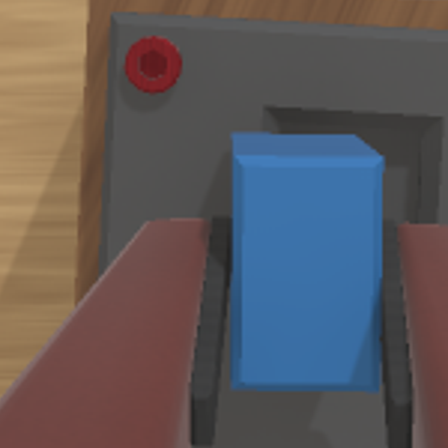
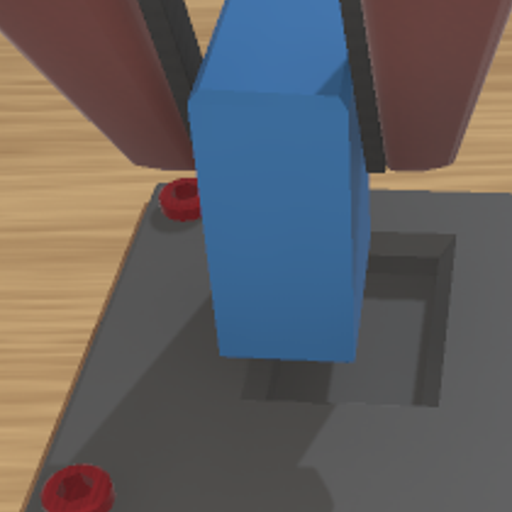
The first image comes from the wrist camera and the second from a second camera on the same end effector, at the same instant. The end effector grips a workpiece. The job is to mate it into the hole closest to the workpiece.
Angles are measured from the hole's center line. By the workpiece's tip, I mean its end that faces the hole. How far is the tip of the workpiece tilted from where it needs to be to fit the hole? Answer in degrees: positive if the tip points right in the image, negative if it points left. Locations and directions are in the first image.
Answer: -3°
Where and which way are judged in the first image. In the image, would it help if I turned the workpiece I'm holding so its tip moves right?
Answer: Yes
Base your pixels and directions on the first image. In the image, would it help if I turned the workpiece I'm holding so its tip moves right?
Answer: Yes
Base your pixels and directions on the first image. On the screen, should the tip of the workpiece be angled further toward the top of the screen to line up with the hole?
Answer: Yes
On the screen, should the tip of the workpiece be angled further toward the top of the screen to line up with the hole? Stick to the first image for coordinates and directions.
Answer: Yes
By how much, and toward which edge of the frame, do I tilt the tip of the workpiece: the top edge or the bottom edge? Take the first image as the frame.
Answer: 3° toward the top edge
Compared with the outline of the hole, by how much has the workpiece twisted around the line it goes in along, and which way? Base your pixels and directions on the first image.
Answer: Anticlockwise, 2°.
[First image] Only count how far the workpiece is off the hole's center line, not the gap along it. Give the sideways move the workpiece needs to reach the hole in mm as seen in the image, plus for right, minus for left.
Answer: +6.2 mm
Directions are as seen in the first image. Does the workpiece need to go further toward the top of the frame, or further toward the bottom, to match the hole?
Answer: Further toward the bottom
